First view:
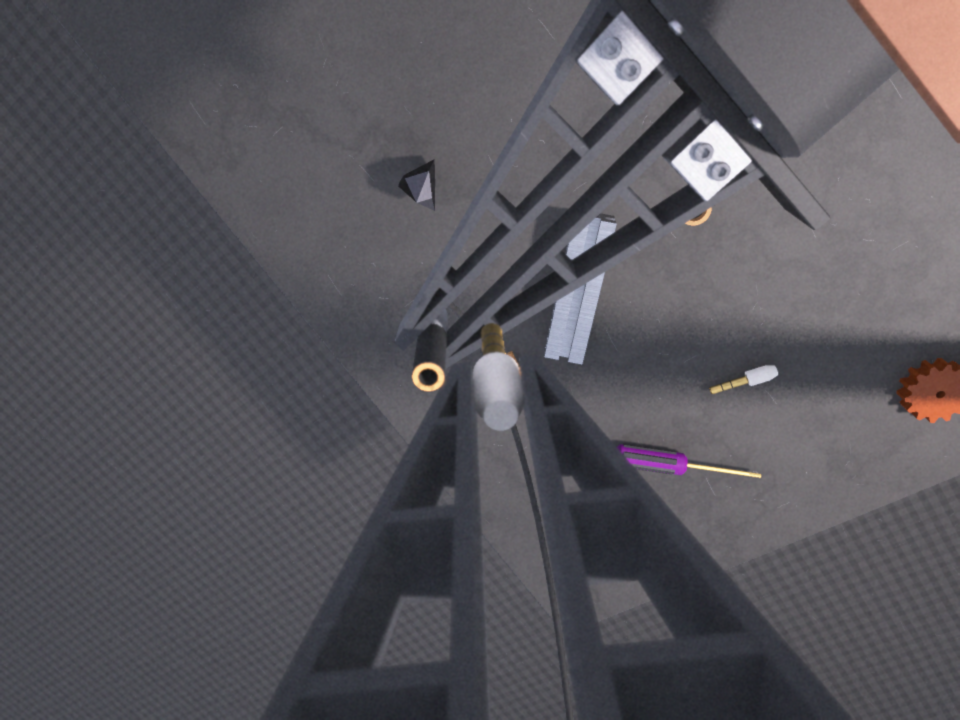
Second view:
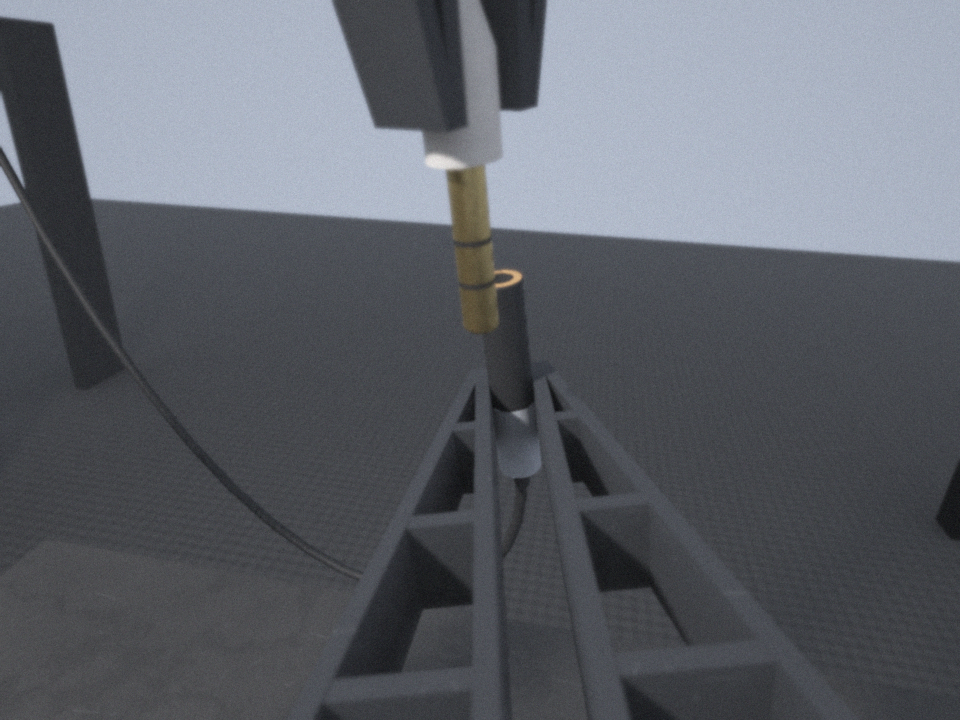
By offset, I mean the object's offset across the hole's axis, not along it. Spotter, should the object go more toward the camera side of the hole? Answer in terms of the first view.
No
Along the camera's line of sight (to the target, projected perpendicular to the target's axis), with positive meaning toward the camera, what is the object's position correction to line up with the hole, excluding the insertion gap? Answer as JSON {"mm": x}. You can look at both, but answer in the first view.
{"mm": -16.1}
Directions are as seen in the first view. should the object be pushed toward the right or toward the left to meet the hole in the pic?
toward the left
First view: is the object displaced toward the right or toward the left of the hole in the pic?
toward the right
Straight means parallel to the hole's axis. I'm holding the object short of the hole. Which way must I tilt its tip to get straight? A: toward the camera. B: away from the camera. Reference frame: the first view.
A
